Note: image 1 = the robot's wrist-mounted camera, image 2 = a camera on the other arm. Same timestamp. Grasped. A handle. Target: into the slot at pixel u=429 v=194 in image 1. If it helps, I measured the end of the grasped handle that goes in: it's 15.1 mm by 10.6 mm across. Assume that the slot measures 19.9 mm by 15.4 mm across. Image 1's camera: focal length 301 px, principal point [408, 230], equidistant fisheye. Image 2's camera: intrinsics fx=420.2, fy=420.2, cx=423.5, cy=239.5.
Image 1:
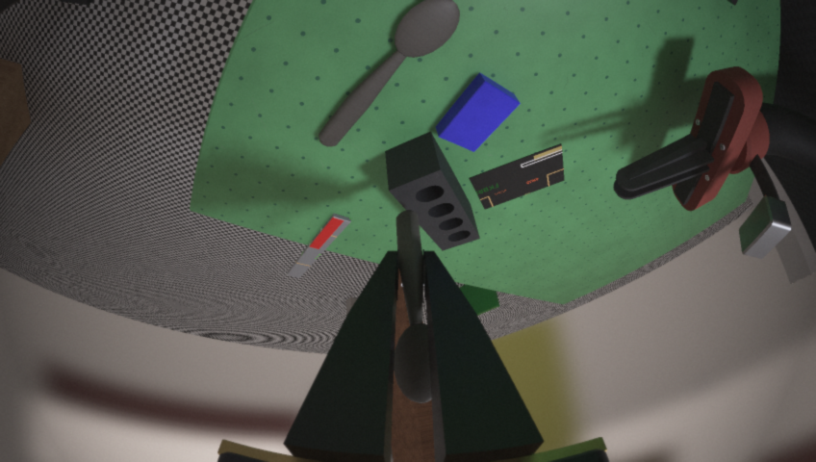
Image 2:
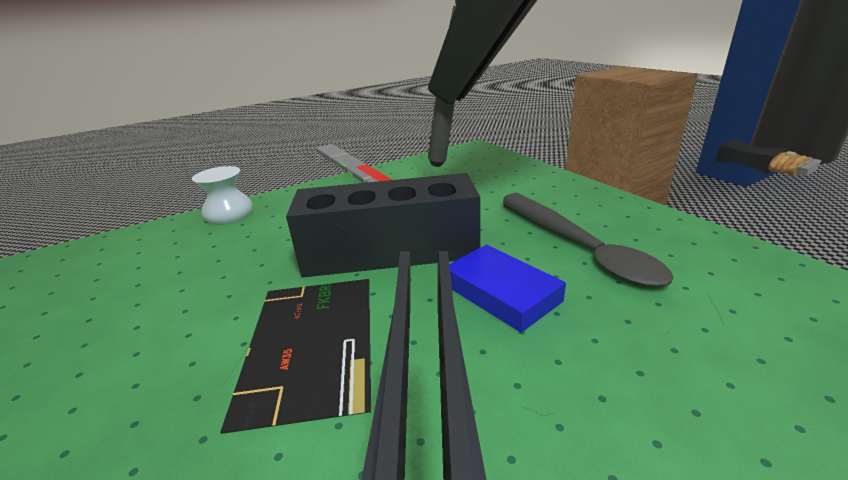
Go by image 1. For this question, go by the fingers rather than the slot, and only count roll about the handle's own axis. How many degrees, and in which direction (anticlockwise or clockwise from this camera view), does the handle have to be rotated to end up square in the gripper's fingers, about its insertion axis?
23°, clockwise
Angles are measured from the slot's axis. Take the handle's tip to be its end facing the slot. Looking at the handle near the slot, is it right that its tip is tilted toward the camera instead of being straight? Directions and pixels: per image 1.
No
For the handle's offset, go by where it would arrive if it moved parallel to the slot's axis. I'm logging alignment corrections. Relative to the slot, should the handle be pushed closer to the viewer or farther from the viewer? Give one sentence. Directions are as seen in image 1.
It should be pushed closer to the viewer.
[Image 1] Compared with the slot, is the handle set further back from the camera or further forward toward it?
Further back
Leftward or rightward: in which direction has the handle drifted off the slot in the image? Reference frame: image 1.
Leftward
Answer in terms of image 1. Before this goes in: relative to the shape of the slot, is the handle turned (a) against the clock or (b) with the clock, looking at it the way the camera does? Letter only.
b
